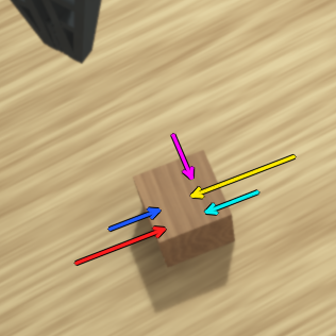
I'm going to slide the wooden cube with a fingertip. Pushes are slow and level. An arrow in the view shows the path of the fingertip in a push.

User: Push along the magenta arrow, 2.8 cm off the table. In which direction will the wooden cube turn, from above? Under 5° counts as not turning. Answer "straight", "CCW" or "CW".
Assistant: CW

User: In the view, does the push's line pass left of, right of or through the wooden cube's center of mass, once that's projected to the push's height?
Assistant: Right of it

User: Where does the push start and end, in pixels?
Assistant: From (173, 135) to (191, 177)
